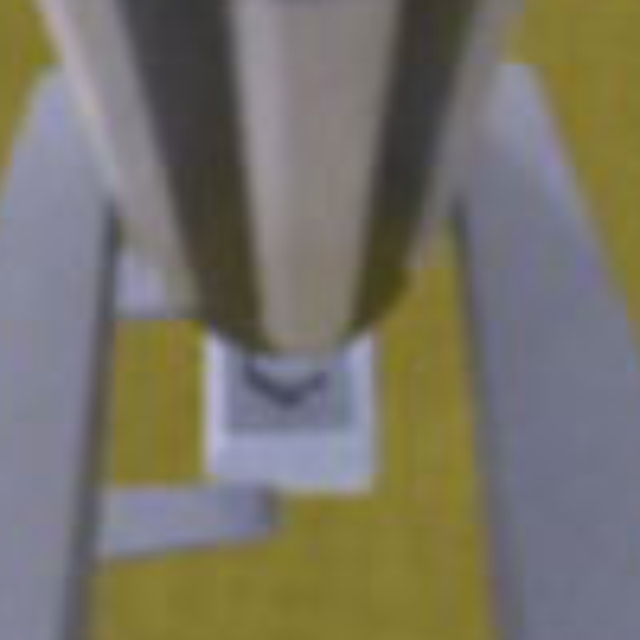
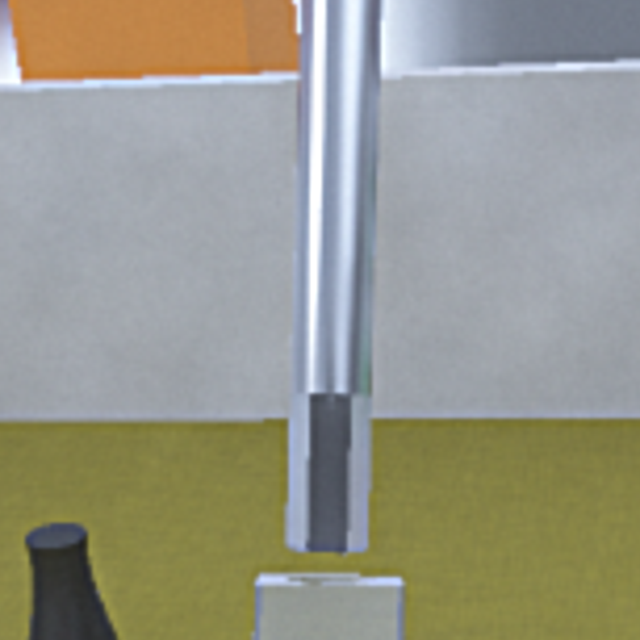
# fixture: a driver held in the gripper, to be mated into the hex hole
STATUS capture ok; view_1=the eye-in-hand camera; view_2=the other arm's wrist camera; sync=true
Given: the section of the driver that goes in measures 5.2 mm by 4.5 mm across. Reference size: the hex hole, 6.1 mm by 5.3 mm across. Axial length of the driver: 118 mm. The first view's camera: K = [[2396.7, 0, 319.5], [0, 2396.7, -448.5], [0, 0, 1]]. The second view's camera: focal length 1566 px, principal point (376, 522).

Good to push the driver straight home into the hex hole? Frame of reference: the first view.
Yes. It's lined up and straight, so guide it straight in.
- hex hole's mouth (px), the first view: (288, 357)
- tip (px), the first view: (290, 350)
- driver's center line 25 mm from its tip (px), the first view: (289, 292)
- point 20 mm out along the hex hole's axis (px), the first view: (287, 312)
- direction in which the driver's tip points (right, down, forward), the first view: [-0.01, 0.43, 0.90]
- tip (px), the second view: (327, 551)
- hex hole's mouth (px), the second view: (330, 580)
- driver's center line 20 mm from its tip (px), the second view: (335, 238)
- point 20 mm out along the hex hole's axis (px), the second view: (336, 267)
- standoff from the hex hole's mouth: 1.8 mm
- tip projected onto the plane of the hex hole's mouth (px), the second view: (326, 579)
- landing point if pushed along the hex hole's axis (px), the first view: (290, 353)
